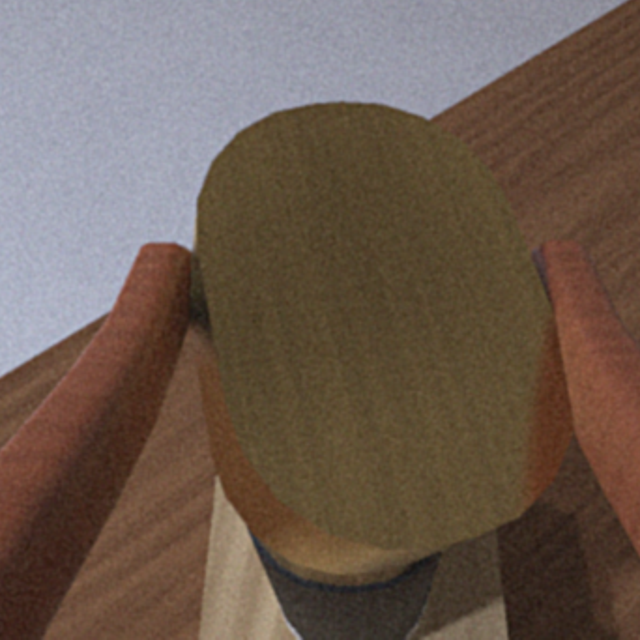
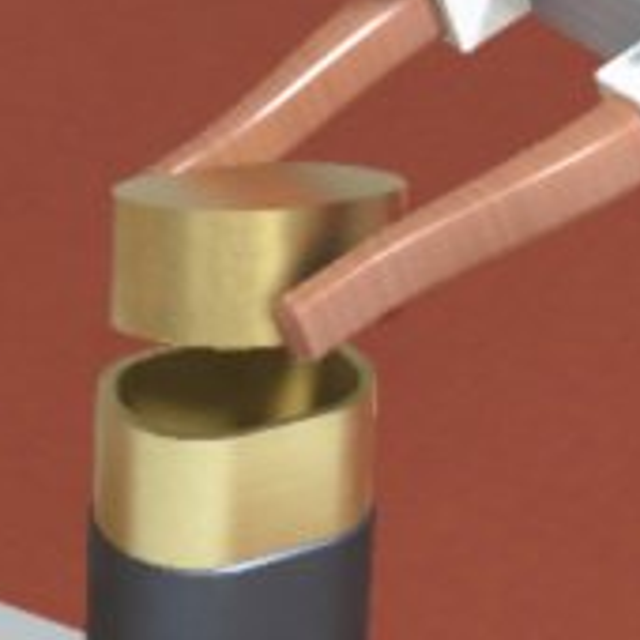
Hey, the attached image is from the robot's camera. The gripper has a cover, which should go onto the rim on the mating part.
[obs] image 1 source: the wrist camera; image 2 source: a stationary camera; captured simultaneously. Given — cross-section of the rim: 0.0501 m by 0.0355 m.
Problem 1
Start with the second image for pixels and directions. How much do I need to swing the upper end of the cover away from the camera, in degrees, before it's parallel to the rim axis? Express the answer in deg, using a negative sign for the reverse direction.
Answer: -15
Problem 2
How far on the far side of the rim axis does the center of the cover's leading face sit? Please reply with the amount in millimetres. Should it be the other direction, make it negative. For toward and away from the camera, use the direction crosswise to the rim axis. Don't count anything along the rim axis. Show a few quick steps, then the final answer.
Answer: The second image: leading end at (258, 316), rim at (238, 381)
The first image: leading end at (341, 359), rim at (344, 374)
Let g be the gap along the axis, d the offset away from the second image's camera, and s the offset to the right in the second image
s ≈ 3.1 mm
In the second image it looks 11.5 mm out along the axis: 0.89 g + 0.46 d = 11.5
In the first image it looks -0.4 mm across the axis (right is positive): 0.83 d - 0.56 s = -0.4
Solving: g = 12.1 mm, d = 1.6 mm
Answer: 1.6
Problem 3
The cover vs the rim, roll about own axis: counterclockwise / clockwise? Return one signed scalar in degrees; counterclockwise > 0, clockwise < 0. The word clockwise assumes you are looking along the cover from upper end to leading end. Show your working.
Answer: Across its leading end, its midline runs from (177, 299) to (343, 333)
Matched to the rim, that would run from (201, 296) to (319, 337)
So it's rolled about 16° counterclockwise
Answer: 16
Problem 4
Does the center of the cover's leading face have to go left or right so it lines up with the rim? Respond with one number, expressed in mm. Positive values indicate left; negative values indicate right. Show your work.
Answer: Leading end at (258, 316), rim at (238, 381)
Gap along the axis ≈ 12.1 mm
Pushed straight on, it lands at (255, 377)
Its miss has a component of 17.6 px right
Scale that way ≈ 5.69 px/mm
Offset = 17.6 / 5.69 = 3.1 mm
Answer: 3.1
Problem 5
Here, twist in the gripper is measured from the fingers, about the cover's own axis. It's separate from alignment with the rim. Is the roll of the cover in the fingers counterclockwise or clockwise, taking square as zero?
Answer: Counterclockwise
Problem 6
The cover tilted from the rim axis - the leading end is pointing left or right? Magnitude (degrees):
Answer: Right, 1°
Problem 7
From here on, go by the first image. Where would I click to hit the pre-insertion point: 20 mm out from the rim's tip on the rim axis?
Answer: (342, 308)
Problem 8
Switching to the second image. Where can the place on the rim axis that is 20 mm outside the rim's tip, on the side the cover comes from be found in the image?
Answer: (242, 279)
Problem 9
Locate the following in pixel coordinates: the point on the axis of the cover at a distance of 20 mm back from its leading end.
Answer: (260, 203)
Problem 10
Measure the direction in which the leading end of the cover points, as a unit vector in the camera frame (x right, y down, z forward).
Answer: [-0.02, 0.99, 0.11]
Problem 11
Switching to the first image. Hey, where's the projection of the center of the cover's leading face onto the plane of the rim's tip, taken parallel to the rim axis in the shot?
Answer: (343, 395)
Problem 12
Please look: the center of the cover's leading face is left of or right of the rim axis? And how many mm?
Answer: Left, 0.4 mm
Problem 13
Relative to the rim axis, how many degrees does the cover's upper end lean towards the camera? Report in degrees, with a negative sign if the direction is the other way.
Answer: 7
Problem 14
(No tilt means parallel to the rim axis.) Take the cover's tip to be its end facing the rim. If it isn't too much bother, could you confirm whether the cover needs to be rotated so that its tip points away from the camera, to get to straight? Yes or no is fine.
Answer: No
